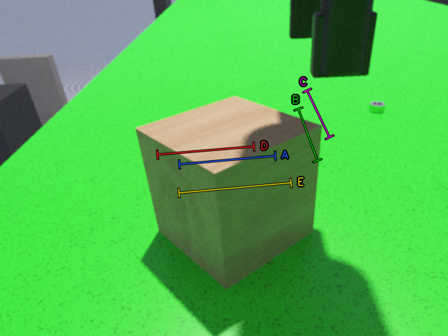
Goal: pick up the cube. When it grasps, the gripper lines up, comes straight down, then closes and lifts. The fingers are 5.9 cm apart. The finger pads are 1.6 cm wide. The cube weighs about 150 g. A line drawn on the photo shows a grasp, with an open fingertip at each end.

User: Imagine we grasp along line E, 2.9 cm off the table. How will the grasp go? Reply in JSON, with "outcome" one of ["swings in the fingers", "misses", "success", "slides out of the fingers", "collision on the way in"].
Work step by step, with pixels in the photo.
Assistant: Open fingertips: (179, 192) and (291, 182)
Way in: a finger hits the cube at (151, 138).
Answer: {"outcome": "collision on the way in"}
